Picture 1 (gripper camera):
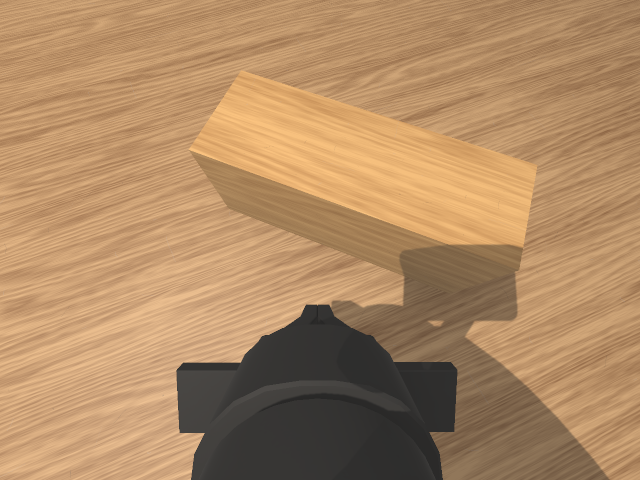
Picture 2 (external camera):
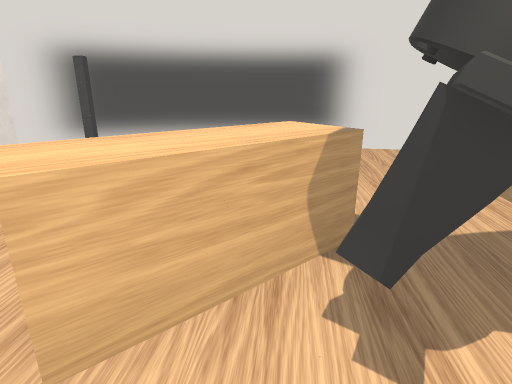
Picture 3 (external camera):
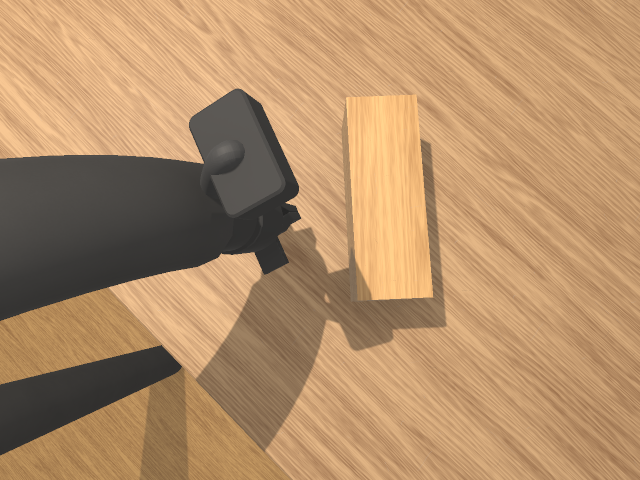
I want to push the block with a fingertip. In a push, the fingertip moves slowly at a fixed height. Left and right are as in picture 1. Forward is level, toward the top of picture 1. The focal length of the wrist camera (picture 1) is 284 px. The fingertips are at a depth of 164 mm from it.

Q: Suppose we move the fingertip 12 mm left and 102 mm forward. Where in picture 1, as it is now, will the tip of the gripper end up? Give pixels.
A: [300, 169]

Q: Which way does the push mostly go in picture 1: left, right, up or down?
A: up

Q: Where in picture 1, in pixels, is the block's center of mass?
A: [354, 191]

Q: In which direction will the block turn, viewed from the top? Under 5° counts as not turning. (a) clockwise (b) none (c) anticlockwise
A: a

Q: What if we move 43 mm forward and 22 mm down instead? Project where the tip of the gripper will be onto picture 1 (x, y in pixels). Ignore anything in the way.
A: [317, 260]

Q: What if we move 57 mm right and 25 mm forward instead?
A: [411, 280]

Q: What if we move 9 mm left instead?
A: [302, 322]

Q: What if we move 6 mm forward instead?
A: [317, 311]
